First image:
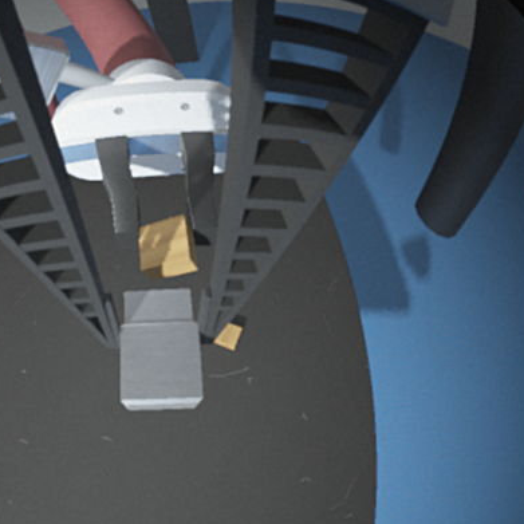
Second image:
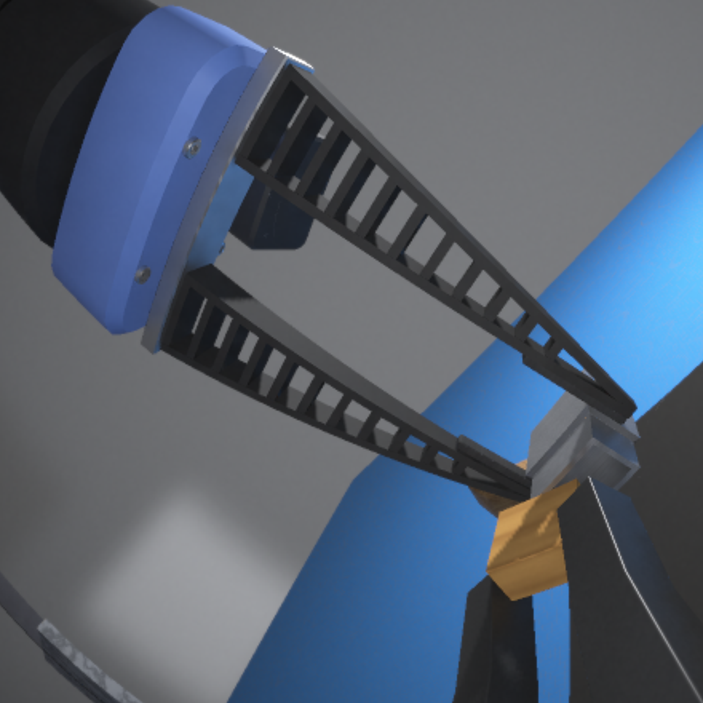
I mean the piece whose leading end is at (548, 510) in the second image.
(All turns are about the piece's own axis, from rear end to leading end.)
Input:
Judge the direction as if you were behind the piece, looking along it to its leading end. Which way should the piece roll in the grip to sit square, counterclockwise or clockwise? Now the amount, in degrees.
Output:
Counterclockwise, 23°

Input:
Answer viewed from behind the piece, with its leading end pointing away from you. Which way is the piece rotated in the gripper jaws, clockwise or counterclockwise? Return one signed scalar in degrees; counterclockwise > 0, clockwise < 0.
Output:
-23
